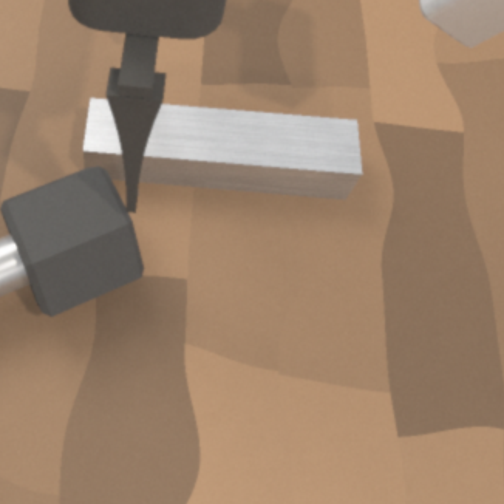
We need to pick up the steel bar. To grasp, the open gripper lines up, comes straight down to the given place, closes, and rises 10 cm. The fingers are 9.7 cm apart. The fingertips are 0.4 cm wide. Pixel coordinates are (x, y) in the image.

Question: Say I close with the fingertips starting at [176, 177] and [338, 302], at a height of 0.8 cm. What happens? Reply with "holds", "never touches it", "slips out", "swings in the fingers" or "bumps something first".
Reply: bumps something first
